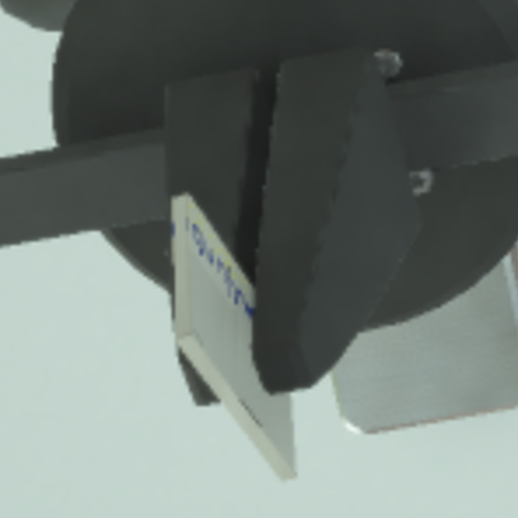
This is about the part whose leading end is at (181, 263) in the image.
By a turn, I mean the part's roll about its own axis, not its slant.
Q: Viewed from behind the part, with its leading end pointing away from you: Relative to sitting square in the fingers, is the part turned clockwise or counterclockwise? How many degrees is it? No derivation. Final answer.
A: 6 deg clockwise
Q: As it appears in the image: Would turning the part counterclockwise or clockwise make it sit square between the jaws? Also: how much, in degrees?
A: 6 deg clockwise
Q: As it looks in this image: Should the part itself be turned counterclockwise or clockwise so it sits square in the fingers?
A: clockwise
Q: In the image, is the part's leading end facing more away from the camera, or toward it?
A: toward
